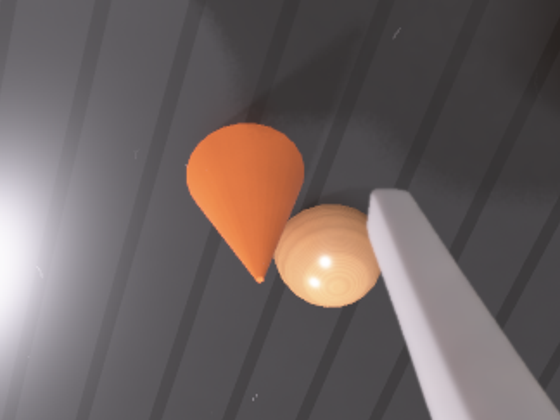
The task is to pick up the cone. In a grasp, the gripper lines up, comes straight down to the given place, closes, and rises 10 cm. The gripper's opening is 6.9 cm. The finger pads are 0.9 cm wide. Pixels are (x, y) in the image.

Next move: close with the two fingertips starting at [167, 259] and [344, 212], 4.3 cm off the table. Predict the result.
It's held firmly, and lifts cleanly.
